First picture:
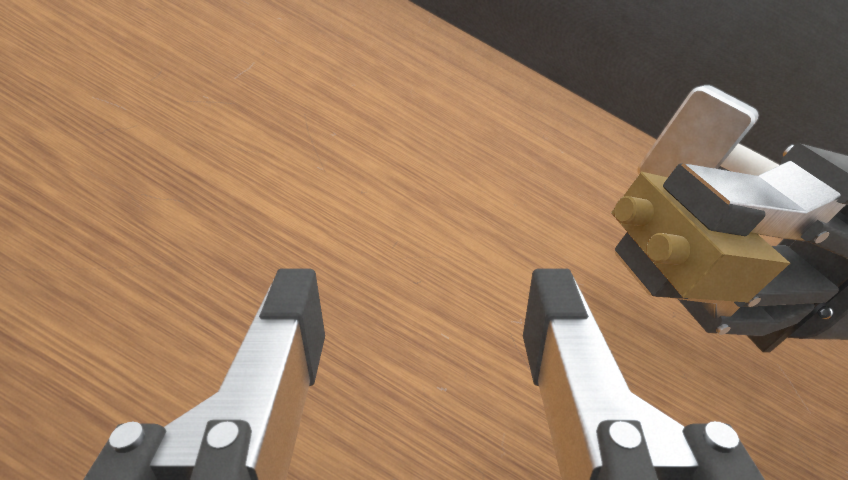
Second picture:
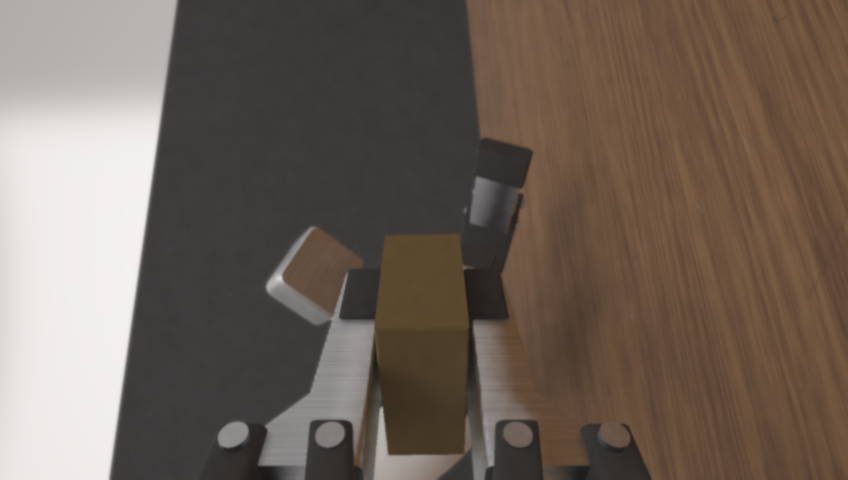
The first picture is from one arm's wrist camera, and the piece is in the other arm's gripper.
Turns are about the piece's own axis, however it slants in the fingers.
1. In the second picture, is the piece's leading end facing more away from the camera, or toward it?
Away
